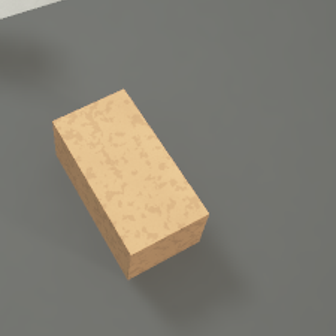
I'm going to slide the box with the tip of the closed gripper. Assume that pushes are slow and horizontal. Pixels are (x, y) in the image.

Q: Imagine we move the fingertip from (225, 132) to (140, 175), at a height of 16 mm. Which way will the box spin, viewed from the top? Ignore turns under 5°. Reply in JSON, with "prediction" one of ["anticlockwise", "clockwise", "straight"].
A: {"prediction": "straight"}
